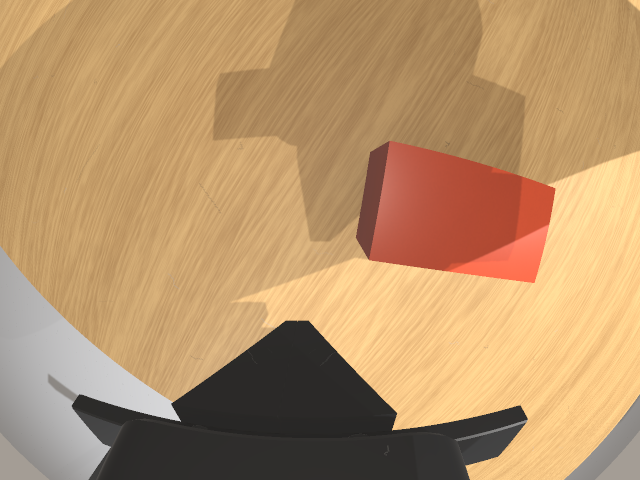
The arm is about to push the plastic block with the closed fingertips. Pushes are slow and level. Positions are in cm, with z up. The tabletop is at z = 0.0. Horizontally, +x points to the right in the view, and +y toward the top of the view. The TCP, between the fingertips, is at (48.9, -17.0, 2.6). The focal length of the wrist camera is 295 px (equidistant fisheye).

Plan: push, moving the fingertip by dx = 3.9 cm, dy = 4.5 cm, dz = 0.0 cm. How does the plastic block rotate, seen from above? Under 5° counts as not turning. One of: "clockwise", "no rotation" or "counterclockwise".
clockwise
